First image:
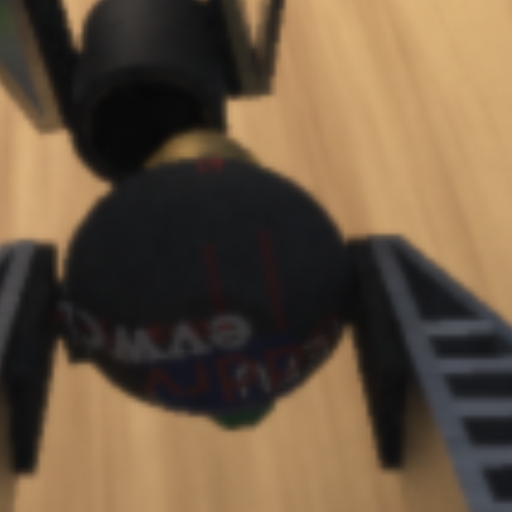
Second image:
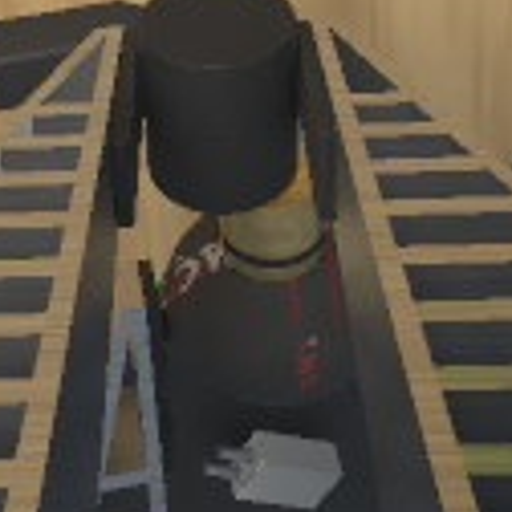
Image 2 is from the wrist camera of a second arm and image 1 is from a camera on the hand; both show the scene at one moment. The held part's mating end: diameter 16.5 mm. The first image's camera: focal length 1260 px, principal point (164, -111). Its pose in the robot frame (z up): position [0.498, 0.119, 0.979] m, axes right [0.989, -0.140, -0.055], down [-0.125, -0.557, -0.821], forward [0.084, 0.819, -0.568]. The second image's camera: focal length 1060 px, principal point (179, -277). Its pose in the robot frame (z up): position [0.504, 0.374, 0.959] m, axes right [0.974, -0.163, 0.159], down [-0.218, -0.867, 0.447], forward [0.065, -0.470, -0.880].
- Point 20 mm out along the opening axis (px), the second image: (227, 268)
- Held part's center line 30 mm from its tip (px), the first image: (208, 335)
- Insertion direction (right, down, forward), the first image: [0.01, -0.43, 0.90]
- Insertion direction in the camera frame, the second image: [-0.05, -0.95, -0.31]
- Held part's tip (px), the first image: (204, 170)
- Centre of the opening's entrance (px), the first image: (148, 132)
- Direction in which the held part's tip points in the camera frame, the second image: [-0.05, -0.95, -0.31]
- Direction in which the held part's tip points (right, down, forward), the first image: [0.01, -0.43, 0.90]
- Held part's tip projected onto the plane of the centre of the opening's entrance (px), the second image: (269, 142)
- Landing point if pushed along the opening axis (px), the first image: (203, 143)
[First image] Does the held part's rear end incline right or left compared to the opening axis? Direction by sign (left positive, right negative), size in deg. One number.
0.0
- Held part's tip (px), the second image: (270, 176)
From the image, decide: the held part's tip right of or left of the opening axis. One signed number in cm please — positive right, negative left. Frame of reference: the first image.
0.77
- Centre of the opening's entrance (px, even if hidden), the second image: (222, 160)
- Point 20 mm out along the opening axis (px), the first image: (144, 227)
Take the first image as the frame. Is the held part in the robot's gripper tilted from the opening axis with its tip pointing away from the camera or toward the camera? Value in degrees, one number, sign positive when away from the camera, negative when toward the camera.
0.0
